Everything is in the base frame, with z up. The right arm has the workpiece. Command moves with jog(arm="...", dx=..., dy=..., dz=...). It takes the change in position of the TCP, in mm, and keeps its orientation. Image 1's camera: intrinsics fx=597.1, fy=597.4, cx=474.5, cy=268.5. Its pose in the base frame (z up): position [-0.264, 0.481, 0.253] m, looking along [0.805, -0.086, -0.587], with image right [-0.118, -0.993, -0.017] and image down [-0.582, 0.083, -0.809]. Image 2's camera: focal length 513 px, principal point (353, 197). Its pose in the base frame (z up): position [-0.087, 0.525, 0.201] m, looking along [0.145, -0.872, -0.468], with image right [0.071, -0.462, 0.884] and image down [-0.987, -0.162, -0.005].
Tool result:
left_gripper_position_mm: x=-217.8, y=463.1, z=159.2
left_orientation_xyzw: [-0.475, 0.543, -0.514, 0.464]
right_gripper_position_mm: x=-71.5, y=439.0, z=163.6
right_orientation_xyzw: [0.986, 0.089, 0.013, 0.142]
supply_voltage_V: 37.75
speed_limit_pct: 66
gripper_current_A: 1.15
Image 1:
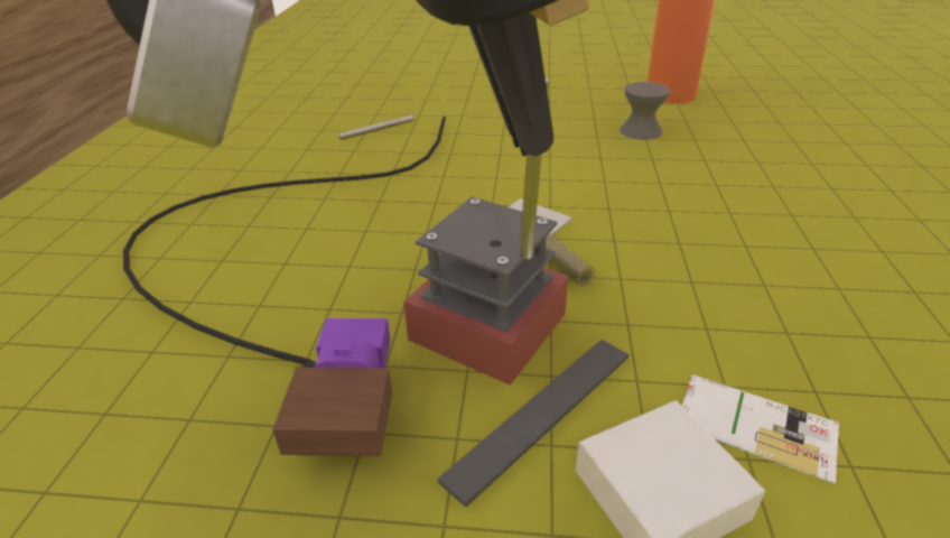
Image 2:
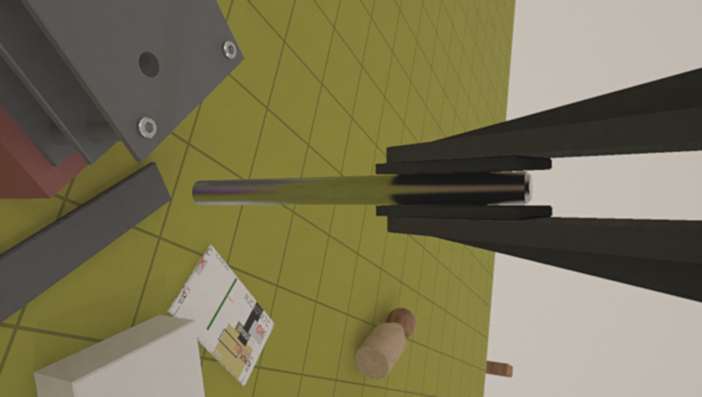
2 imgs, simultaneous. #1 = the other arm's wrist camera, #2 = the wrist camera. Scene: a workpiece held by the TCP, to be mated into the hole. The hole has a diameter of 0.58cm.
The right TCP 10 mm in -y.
jog(arm="right", dx=0.0, dy=-10.0, dz=0.0)
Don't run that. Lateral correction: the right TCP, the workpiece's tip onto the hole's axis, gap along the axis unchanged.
jog(arm="right", dx=28.7, dy=8.0, dz=0.0)
